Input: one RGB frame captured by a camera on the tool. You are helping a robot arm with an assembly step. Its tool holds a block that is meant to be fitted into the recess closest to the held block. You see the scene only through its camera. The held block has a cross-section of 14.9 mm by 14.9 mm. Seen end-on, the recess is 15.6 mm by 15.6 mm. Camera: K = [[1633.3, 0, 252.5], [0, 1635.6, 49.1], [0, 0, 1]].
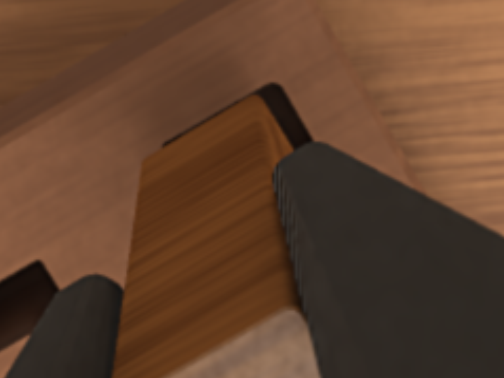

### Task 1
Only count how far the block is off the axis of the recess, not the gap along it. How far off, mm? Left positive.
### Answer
2.2 mm
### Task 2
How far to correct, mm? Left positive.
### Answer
-2.2 mm
